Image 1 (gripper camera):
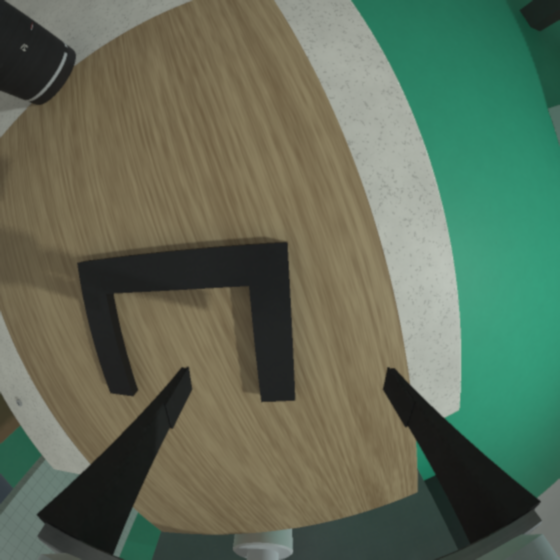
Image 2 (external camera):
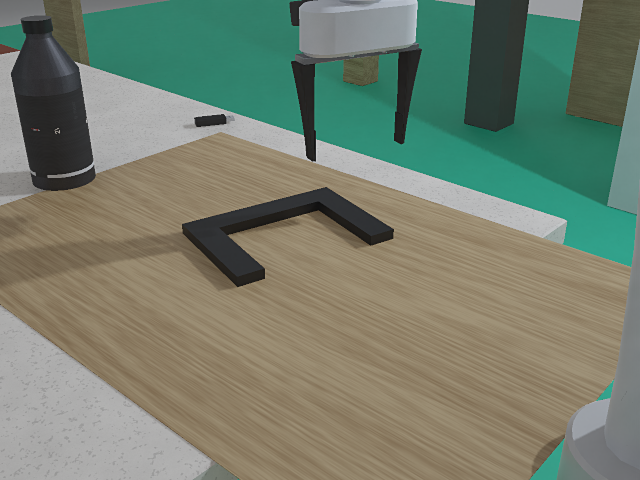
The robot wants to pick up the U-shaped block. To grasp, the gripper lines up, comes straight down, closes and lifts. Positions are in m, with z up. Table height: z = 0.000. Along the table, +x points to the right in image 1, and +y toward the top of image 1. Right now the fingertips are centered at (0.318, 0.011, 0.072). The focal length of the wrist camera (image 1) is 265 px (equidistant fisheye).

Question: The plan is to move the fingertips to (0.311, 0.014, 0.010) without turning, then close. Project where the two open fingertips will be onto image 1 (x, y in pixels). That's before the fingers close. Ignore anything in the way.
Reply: (208, 326) and (345, 328)

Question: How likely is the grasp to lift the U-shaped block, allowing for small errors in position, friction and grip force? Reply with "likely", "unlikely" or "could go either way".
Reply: could go either way

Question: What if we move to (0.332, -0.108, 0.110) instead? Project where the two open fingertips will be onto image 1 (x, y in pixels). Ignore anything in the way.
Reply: (235, 550) and (381, 541)

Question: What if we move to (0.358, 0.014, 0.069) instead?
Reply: (273, 371) and (447, 361)

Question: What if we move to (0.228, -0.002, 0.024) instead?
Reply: (104, 346) and (221, 358)

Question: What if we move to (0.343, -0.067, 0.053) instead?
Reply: (253, 457) and (386, 449)

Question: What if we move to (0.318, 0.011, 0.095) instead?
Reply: (175, 407) and (402, 406)

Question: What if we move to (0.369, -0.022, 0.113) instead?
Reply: (300, 494) and (484, 456)

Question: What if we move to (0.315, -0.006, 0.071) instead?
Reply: (190, 402) and (373, 404)

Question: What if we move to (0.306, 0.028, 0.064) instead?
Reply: (170, 339) and (363, 343)
